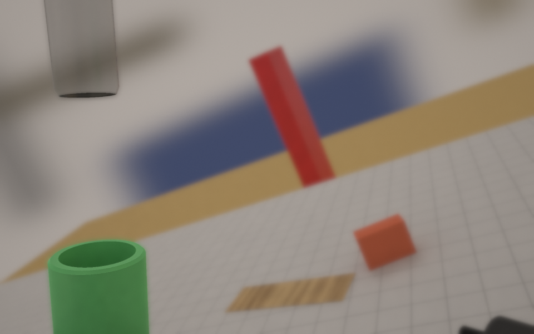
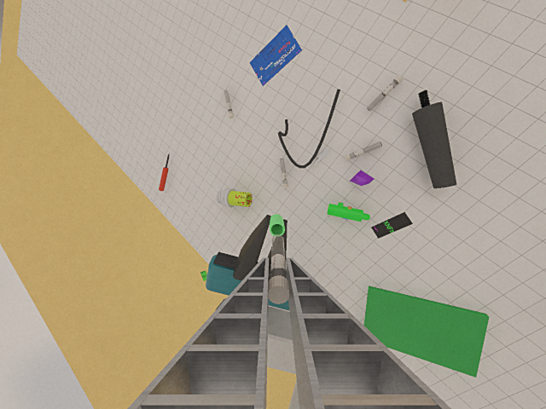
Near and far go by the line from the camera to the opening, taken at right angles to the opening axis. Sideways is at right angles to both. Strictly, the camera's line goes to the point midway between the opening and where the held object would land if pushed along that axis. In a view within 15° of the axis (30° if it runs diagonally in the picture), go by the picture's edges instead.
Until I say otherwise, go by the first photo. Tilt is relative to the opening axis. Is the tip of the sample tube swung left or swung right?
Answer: It's swung right.

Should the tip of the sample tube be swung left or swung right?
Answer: It should be swung left.

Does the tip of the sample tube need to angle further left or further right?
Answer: Further left

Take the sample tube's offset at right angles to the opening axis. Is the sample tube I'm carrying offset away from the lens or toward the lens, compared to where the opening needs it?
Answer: It's offset away from the lens.

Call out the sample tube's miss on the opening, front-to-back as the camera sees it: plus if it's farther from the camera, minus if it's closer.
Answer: +1.4 mm

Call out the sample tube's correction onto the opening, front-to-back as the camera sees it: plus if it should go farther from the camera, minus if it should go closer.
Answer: -1.4 mm

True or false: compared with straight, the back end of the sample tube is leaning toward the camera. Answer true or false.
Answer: true

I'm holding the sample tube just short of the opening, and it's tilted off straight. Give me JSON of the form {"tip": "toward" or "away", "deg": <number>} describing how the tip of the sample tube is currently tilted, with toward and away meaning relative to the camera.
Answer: {"tip": "away", "deg": 4}

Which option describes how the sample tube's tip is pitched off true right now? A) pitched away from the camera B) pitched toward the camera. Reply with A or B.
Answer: A
